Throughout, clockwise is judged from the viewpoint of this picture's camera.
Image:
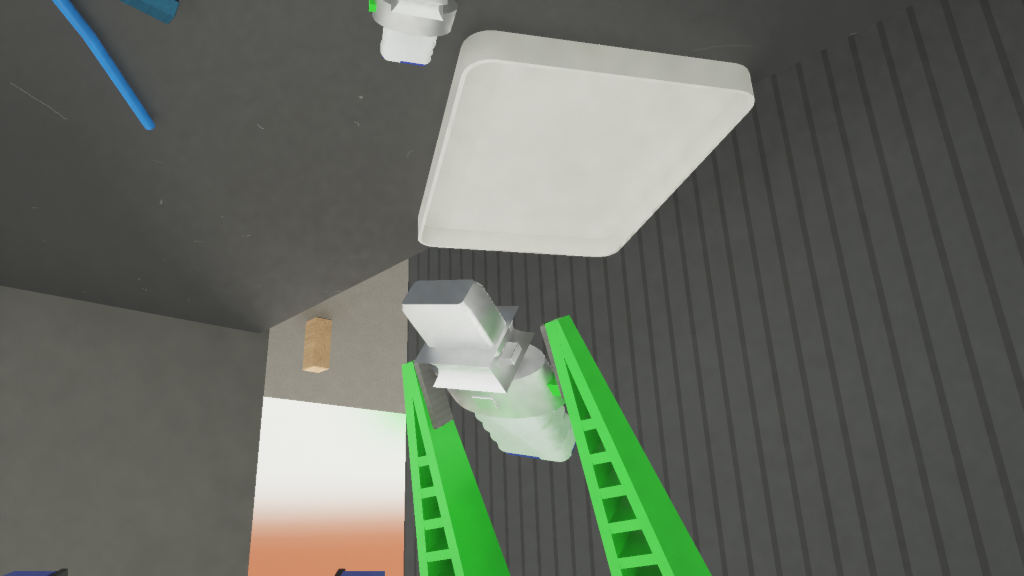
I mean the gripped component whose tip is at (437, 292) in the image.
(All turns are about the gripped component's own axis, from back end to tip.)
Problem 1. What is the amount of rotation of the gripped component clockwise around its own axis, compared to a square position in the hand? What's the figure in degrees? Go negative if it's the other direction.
+18
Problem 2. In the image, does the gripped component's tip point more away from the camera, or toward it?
toward
